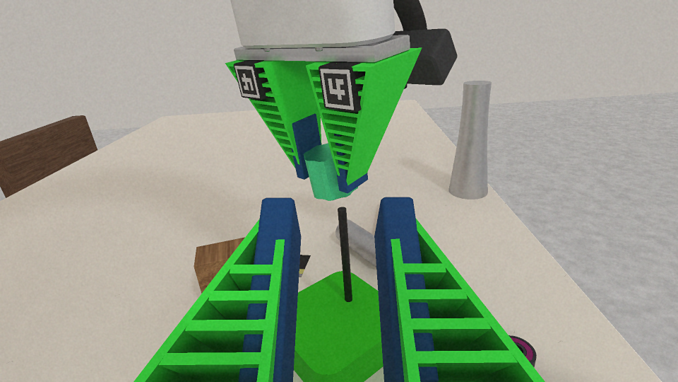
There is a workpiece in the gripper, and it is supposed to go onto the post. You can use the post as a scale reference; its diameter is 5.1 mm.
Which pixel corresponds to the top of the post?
(341, 208)
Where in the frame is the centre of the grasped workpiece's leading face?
(335, 189)
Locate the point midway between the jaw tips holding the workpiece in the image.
(331, 178)
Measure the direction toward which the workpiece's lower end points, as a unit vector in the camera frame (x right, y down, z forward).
[0.19, 0.87, 0.46]
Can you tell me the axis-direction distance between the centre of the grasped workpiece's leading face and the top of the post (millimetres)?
15.4 mm
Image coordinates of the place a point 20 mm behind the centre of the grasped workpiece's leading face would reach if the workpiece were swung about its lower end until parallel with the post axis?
(332, 154)
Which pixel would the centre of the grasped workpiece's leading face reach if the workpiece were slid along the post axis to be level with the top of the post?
(337, 213)
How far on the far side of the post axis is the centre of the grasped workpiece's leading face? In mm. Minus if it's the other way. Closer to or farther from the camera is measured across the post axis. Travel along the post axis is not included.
-5.3
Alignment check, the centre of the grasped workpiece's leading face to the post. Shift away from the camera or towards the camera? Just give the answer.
away
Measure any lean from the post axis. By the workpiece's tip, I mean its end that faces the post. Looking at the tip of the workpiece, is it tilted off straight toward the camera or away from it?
Away
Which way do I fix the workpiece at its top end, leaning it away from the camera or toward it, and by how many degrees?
Away from the camera, 3°
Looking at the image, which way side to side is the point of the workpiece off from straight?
Right
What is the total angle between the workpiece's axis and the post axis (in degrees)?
7°
